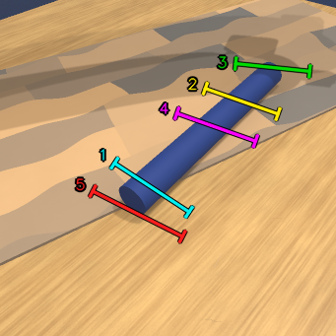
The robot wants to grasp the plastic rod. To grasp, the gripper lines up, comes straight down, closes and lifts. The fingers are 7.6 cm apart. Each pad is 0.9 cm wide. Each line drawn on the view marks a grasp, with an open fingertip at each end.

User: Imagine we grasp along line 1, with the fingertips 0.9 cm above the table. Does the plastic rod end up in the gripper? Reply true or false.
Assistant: true
